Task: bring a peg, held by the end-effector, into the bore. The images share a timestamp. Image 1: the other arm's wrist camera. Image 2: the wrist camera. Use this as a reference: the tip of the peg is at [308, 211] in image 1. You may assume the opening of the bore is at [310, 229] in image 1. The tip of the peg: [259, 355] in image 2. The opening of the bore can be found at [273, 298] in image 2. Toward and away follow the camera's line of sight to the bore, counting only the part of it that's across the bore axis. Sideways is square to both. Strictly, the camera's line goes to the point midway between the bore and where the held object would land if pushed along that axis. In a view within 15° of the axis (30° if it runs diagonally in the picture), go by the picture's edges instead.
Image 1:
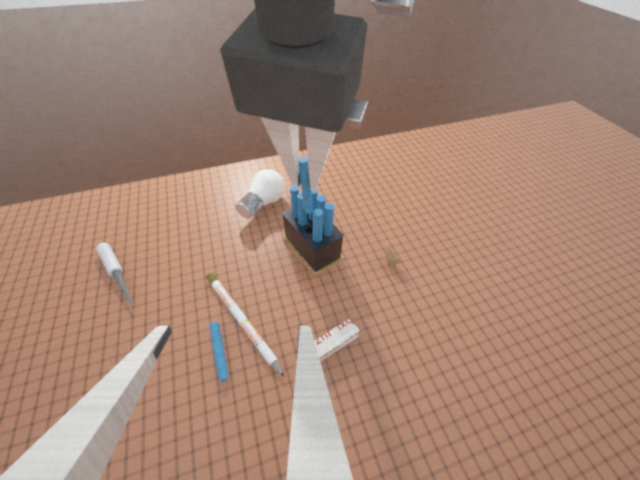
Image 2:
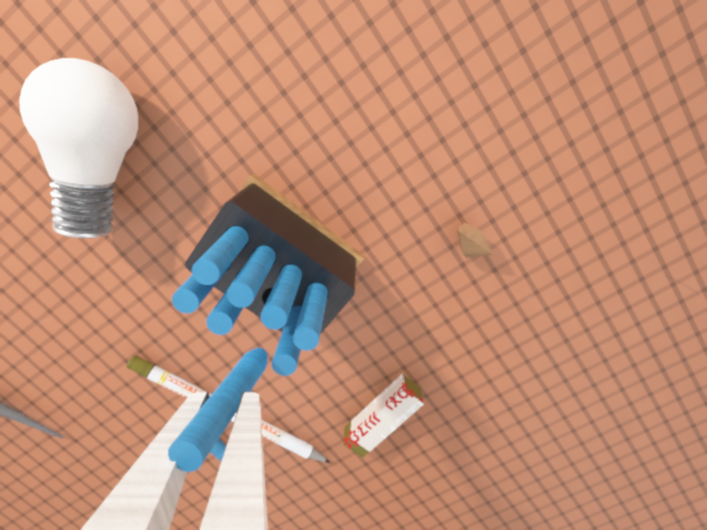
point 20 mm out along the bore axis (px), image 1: [309, 217]
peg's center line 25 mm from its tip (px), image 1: [306, 190]
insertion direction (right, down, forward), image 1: [-0.02, 0.63, 0.78]
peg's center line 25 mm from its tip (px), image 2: [233, 391]
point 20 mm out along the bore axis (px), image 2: [263, 319]
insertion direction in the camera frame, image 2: [0.03, -0.37, 0.93]
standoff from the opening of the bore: 35 mm
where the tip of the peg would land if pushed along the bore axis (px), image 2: [277, 312]
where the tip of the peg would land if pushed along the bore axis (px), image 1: [309, 234]
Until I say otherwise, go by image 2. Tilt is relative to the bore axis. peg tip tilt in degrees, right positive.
8
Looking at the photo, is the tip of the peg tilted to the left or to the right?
To the right.
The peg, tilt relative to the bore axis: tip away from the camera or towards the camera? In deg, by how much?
3 degrees away
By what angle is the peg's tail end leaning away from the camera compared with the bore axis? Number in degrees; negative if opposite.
-3
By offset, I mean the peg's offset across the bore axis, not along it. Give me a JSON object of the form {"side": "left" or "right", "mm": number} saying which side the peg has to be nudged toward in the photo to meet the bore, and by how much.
{"side": "left", "mm": 4}
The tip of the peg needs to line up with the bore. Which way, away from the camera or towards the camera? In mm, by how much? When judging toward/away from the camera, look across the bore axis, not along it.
6 mm towards
